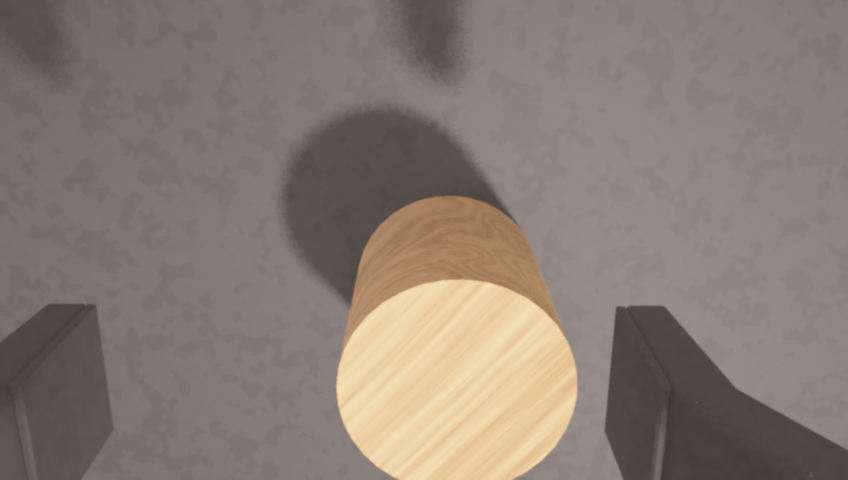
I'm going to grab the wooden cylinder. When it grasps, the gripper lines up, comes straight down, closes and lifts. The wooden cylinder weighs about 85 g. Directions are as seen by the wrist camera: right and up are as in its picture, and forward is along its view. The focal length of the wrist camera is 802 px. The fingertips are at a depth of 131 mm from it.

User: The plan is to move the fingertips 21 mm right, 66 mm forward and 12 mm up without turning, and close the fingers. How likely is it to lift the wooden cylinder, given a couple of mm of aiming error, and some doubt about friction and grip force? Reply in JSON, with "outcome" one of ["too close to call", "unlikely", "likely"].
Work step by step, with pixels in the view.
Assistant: Open fingertips: (296, 278) and (631, 279)
Their height above the table: 38 mm
Way in: clear.
The fingers overlap it by 25 mm from their tips.
Width at the pads: 51 mm
Once gripped, the pads press on it about 10° from head-on.
Weight: about 85 g
Center of mass: (451, 328), 17 mm horizontally from the middle of where it's gripped
The pads can hold that.
Answer: {"outcome": "likely"}

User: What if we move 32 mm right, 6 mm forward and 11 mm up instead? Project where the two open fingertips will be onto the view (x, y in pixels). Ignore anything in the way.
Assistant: (307, 298) and (786, 300)

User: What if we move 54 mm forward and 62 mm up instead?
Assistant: (199, 60) and (555, 62)

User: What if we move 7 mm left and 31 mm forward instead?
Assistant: (131, 343) and (538, 345)

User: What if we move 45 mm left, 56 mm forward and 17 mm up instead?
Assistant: (7, 257) and (359, 259)
